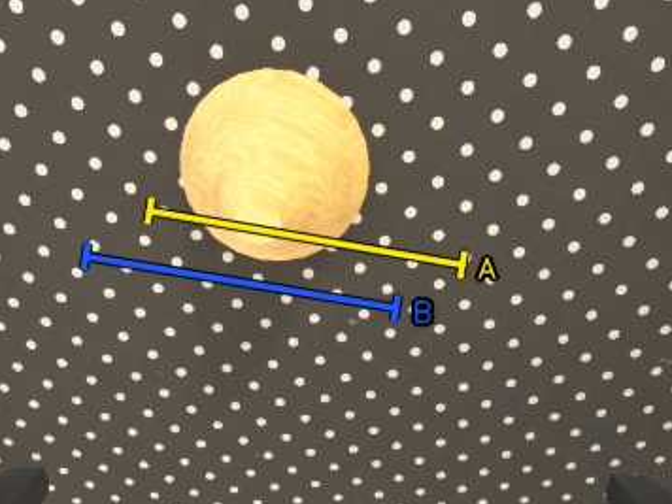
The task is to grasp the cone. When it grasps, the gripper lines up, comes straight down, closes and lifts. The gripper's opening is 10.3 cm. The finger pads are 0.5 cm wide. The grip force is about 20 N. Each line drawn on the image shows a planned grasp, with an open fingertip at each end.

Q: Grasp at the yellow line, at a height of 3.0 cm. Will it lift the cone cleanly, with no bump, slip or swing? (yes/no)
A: no
